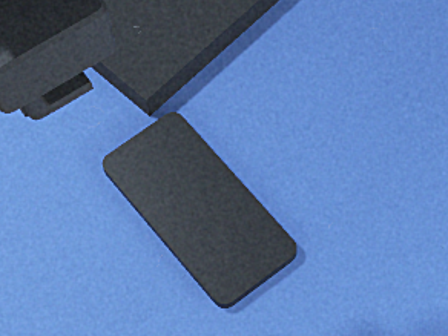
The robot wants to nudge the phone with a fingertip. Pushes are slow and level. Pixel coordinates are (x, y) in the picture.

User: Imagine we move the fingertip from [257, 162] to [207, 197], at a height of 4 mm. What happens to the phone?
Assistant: It slides along with almost no turn.

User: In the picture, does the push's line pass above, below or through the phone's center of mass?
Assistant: Through it

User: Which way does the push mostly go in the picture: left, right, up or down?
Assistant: left
